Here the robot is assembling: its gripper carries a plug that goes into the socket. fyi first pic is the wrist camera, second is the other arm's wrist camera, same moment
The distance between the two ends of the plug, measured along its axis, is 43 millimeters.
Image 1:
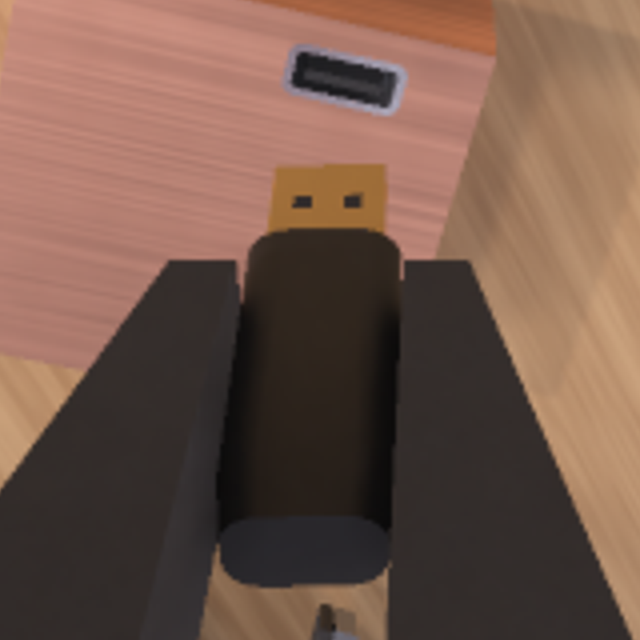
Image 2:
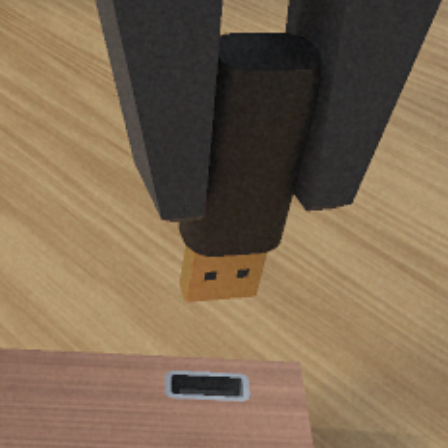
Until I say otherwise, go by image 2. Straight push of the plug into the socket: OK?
No. Swing the plug's rear end 4.0 degrees left and 7.9 degrees away from the camera, pivoting on its tip. Roll it 14.4 degrees clockwise, as seen from its rear end. Then push it straight in.
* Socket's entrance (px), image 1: (344, 79)
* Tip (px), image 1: (331, 179)
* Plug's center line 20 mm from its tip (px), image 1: (320, 327)
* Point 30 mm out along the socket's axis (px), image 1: (325, 231)
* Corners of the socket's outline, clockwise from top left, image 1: (298, 50), (400, 73), (389, 108), (289, 86)
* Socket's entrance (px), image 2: (207, 385)
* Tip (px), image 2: (217, 290)
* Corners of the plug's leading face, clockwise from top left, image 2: (178, 284), (248, 278), (256, 297), (185, 303)
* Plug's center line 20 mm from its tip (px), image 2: (238, 192)
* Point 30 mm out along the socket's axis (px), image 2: (223, 241)
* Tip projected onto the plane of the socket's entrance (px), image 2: (207, 386)
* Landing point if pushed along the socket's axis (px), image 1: (344, 80)
